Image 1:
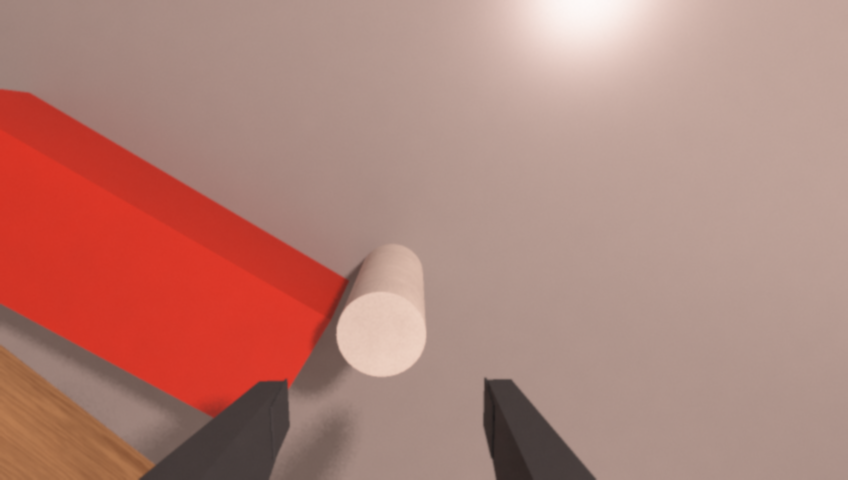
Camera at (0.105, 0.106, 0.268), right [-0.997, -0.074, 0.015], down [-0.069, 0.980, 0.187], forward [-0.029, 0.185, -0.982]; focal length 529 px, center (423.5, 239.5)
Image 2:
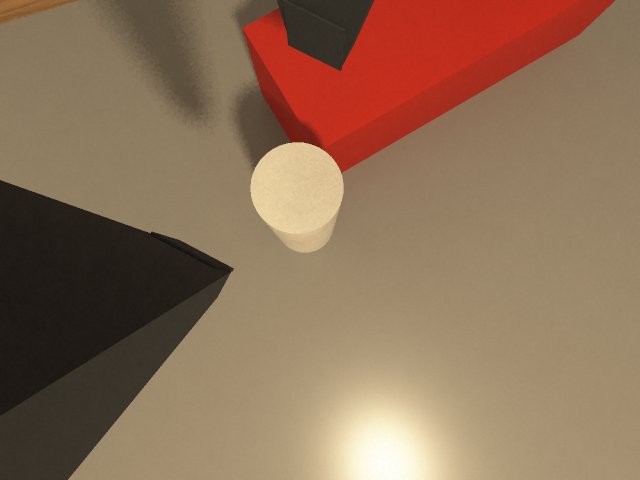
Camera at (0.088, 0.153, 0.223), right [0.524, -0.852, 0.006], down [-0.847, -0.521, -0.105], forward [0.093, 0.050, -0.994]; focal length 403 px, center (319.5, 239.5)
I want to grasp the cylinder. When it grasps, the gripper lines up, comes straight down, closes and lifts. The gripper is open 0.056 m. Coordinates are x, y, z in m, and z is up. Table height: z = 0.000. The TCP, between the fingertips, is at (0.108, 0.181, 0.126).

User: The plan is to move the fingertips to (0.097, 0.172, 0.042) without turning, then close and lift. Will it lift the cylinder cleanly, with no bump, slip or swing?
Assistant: No
